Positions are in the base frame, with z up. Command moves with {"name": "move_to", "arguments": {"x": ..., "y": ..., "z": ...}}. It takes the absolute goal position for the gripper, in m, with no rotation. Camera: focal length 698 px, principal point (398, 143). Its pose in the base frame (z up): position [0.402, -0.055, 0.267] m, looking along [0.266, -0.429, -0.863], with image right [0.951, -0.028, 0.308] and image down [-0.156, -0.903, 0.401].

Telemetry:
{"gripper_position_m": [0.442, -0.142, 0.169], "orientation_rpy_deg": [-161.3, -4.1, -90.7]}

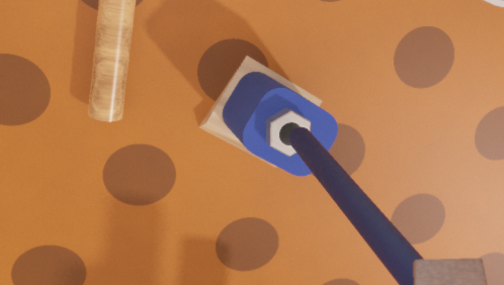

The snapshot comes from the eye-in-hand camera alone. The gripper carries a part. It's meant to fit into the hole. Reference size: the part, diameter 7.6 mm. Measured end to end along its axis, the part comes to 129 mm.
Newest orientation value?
[-161.3, -4.1, -90.7]

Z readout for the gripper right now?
0.169 m

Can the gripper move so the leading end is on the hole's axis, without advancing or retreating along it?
{"name": "move_to", "arguments": {"x": 0.443, "y": -0.145, "z": 0.169}}
